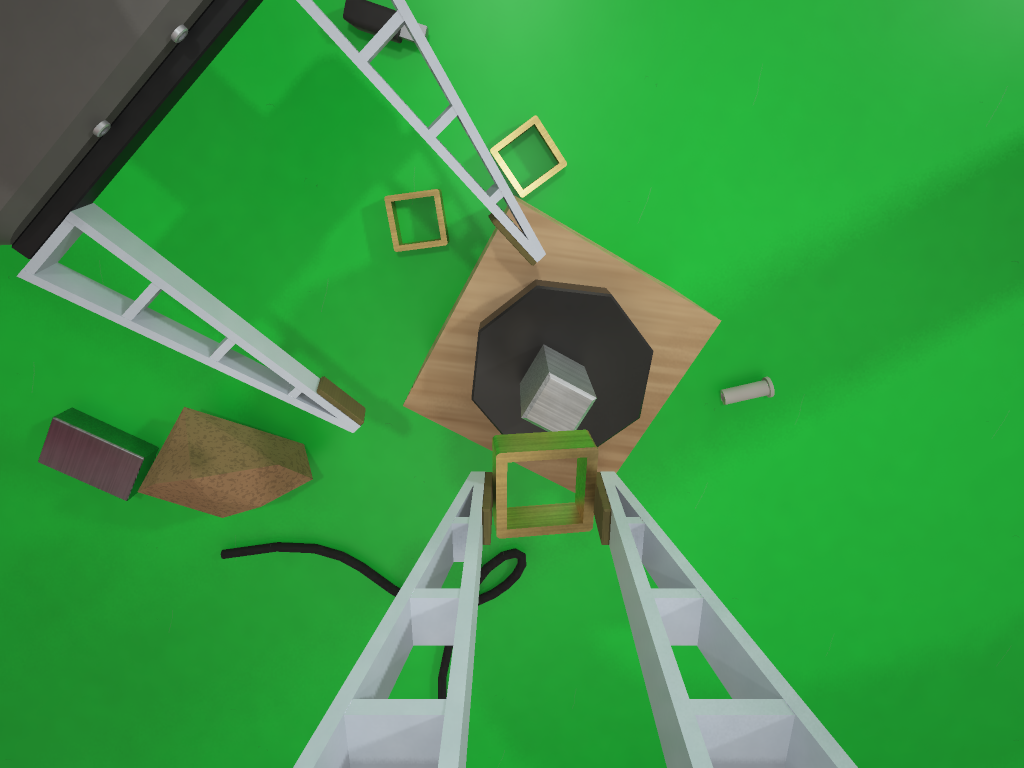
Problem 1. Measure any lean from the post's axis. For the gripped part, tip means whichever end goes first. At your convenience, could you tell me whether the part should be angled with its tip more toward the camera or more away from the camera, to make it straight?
Away
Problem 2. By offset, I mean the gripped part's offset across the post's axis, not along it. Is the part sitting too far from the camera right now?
Yes
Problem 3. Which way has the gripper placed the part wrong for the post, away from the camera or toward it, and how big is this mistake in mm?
Away from the camera, 6.9 mm.
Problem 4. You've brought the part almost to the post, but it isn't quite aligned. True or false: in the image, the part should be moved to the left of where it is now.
False
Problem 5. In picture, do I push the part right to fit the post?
Yes
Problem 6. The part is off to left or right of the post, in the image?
Left
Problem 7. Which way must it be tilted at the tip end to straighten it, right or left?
right
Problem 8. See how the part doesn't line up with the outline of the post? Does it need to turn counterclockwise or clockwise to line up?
clockwise
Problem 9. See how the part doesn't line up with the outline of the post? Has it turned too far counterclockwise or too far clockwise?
counterclockwise
